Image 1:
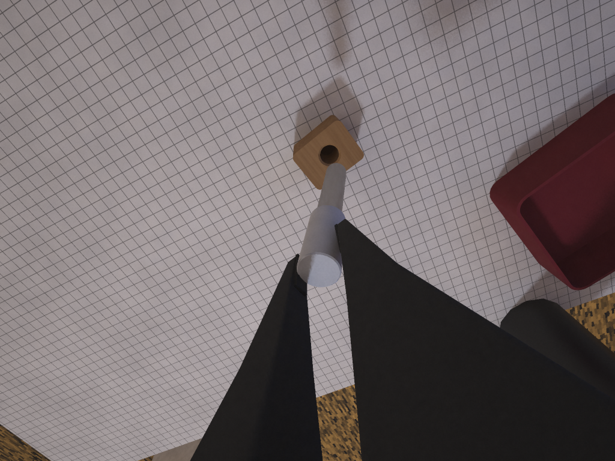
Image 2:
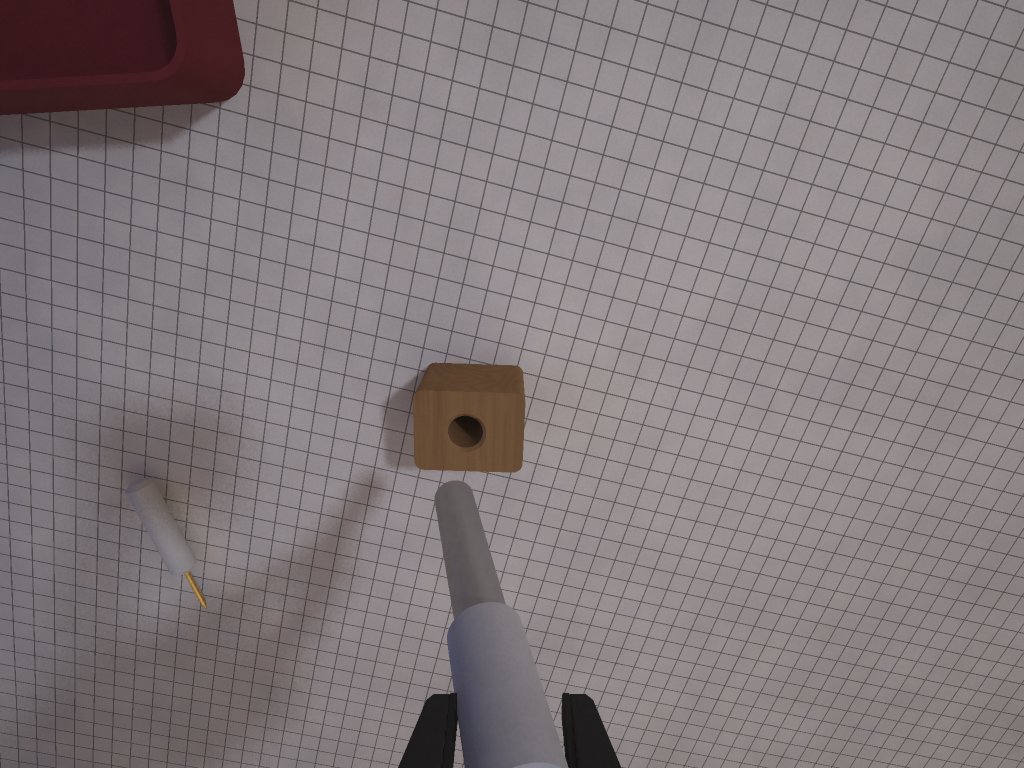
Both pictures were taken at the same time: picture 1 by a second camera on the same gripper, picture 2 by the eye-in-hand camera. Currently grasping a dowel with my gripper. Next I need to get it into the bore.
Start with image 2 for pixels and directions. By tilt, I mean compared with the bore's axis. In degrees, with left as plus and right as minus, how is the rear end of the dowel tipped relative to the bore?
-12°
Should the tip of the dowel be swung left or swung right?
It should be swung right.
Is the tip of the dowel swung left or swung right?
It's swung left.
